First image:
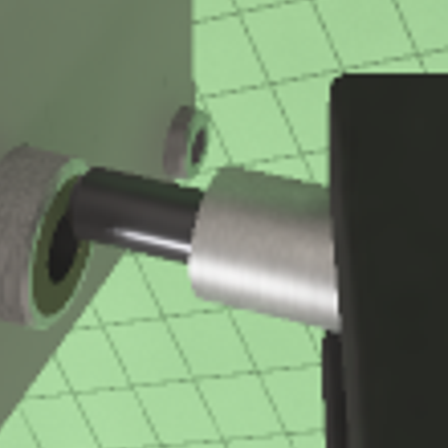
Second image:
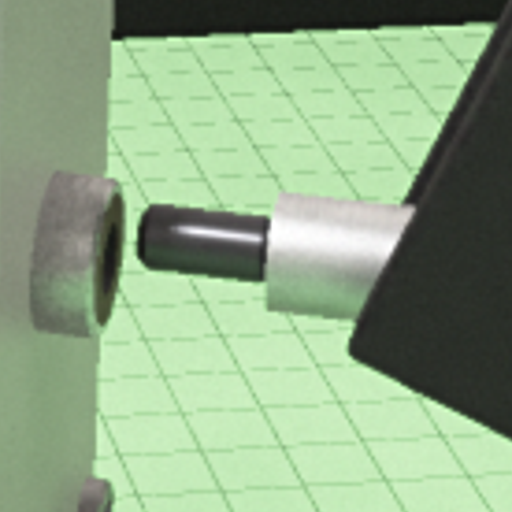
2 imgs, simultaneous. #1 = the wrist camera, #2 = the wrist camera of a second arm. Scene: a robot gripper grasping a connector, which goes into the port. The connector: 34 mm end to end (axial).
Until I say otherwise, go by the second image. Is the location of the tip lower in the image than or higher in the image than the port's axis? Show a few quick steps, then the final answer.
Tip at [140, 234], port at [109, 259]
Gap along the axis ≈ 1.5 mm
Pushed straight in, it lands at [122, 232]
Its miss has a component of 28.2 px toward the top of the picture
Scale that way ≈ 12.37 px/mm
Offset = 28.2 / 12.37 = 2.3 mm
Answer: Higher
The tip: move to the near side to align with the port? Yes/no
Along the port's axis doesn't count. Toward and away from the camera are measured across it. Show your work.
The second image: tip at [140, 234], port at [109, 259]
The first image: tip at [78, 200], port at [64, 244]
Let g be the gap along the axis, d the offset away from the second image's camera, and s the offset downward in the second image
s ≈ -2.3 mm
In the second image it looks 2.2 mm out along the axis: 0.98 g + 0.18 d = 2.2
In the first image it looks -3.4 mm across the axis (down is positive): -0.96 d - 0.27 s = -3.4
Solving: g = 1.5 mm, d = 4.2 mm
Answer: Yes
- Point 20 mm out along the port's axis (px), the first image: [313, 309]
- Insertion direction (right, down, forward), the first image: [-0.93, -0.15, 0.34]
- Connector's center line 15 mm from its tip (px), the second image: [324, 257]
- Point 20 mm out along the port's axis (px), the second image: [357, 292]
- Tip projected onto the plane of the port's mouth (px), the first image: [60, 196]
